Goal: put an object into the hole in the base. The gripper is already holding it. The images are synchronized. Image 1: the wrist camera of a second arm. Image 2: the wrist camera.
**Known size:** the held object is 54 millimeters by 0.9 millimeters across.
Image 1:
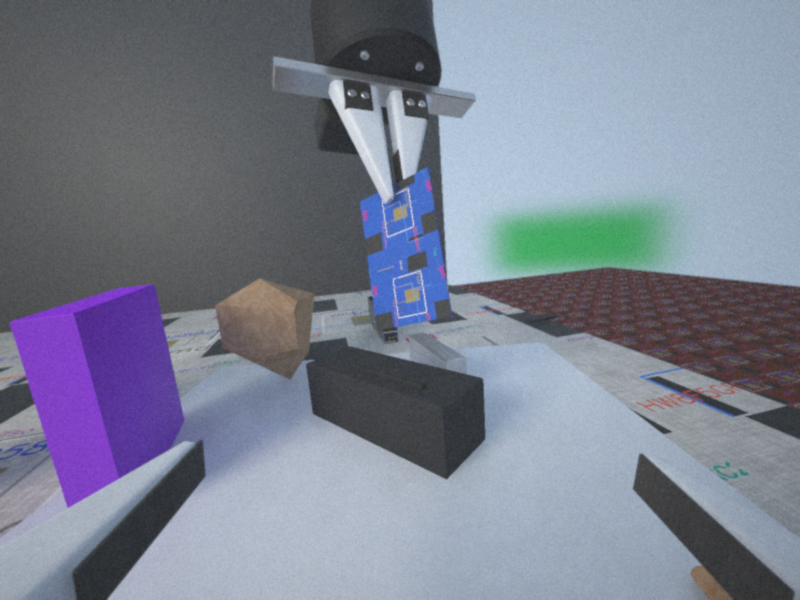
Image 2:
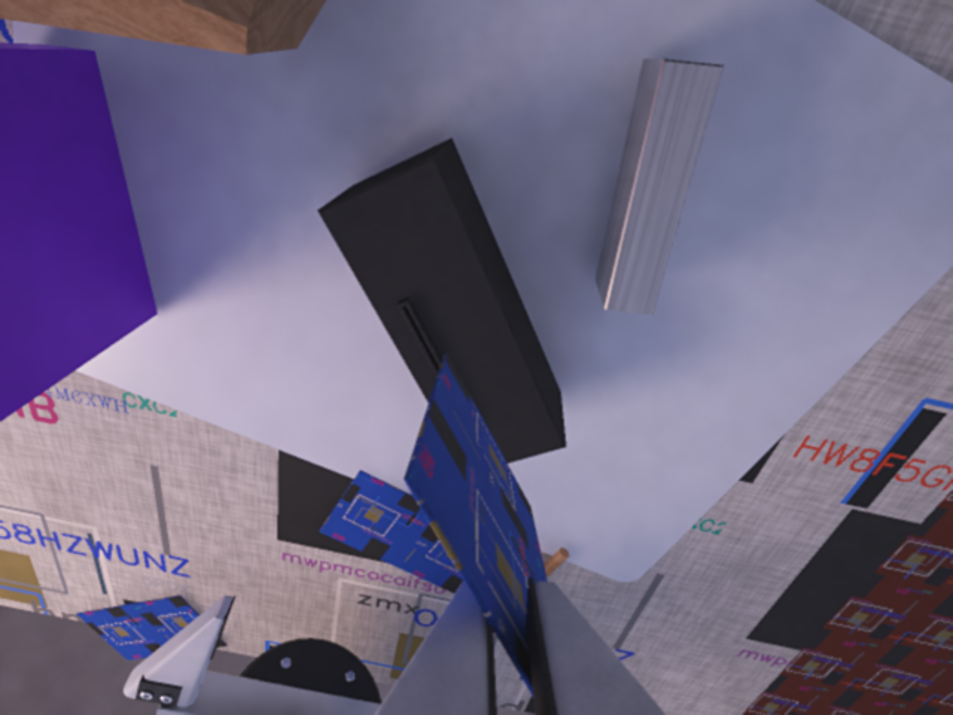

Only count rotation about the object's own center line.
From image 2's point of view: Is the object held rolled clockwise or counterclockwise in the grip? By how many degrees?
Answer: counterclockwise, 30°

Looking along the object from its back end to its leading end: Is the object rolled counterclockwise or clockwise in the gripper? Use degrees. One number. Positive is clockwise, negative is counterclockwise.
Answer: -30

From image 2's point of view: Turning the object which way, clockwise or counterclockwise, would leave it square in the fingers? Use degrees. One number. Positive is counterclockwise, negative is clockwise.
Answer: -30

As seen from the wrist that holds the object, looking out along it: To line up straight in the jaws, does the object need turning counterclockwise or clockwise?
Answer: clockwise
